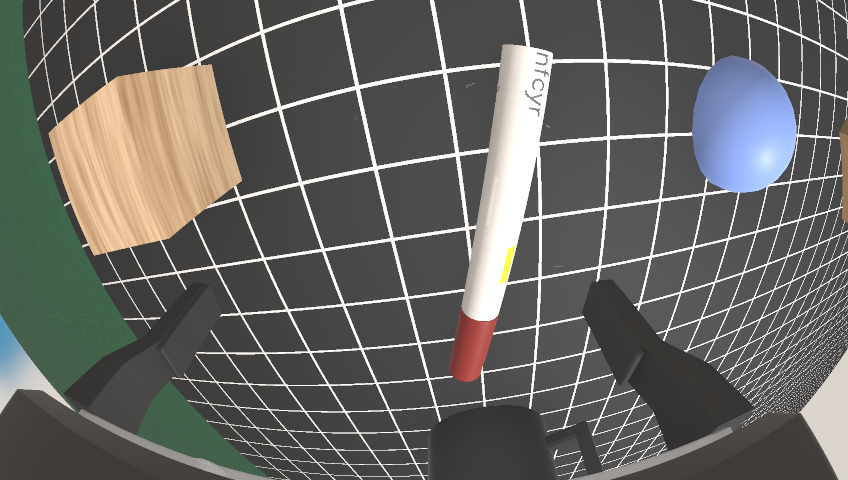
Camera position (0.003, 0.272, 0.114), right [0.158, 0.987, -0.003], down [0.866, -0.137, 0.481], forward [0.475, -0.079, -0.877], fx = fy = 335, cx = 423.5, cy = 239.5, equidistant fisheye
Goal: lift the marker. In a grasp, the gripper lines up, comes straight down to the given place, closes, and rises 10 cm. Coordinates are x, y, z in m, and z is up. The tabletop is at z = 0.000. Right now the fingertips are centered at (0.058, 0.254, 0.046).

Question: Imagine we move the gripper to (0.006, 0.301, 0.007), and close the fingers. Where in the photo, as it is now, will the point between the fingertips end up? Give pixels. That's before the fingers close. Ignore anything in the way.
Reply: (516, 70)

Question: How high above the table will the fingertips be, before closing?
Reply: 0.007 m

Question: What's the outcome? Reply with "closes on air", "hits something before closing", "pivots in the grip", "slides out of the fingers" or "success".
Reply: success

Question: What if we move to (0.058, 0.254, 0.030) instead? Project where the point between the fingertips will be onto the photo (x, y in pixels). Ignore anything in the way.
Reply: (395, 271)

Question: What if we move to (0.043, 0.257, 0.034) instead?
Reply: (393, 231)

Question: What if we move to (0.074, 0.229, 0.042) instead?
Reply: (325, 342)

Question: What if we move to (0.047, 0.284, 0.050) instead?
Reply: (504, 267)

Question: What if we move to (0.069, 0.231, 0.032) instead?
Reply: (334, 309)

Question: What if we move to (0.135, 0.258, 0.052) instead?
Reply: (441, 451)

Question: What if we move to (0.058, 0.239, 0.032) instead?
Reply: (347, 279)
